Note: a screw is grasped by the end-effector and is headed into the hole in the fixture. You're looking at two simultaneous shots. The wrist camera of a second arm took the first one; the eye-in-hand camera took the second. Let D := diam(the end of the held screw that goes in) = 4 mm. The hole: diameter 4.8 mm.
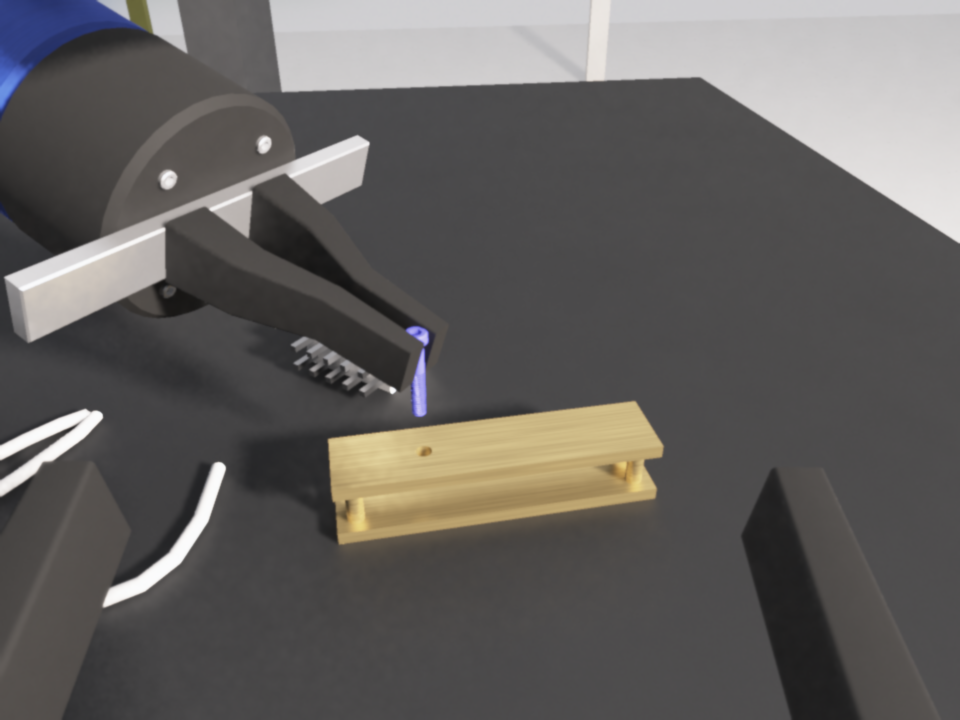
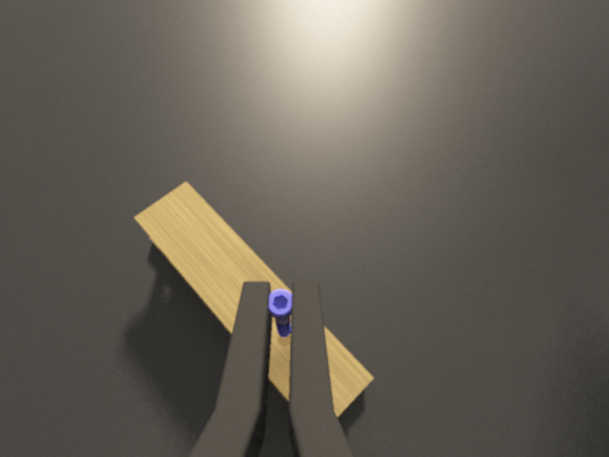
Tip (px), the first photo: (419, 412)
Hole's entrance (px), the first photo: (423, 451)
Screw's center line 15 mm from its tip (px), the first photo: (417, 367)
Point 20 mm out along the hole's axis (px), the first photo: (420, 394)
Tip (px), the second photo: (284, 330)
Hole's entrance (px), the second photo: (284, 338)
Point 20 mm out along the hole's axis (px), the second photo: (282, 322)
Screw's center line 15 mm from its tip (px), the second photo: (282, 315)
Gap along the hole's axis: 13.9 mm
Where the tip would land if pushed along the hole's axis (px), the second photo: (285, 340)
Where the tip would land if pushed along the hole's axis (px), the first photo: (421, 450)
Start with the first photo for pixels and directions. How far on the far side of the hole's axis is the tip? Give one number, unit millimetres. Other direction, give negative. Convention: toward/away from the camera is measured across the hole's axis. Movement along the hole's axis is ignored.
0.2
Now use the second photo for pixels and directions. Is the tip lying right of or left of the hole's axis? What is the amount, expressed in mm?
0.3 mm right
